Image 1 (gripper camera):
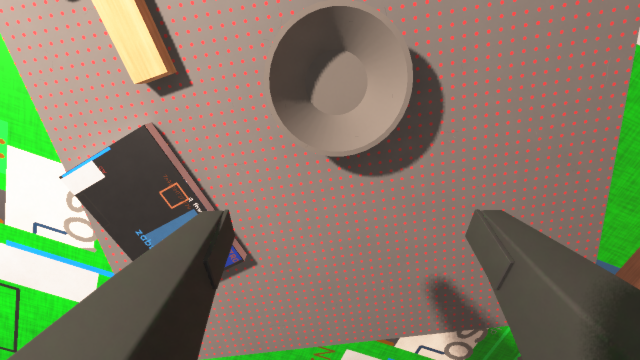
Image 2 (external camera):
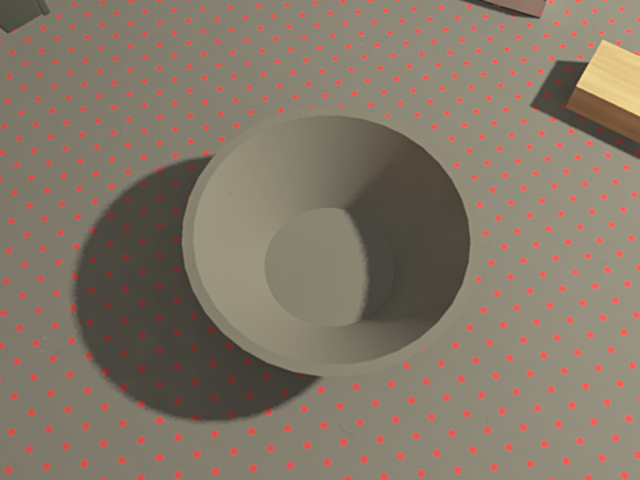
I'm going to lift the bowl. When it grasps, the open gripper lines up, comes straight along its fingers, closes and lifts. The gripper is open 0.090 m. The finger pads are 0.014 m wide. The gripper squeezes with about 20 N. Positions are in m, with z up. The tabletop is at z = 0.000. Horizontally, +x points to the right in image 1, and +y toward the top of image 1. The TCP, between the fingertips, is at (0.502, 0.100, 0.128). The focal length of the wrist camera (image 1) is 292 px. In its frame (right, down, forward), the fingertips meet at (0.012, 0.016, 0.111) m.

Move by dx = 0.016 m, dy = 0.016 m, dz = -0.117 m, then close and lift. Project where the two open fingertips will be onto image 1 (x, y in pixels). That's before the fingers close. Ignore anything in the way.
(297, 128) and (419, 128)

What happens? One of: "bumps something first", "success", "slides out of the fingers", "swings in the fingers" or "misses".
bumps something first
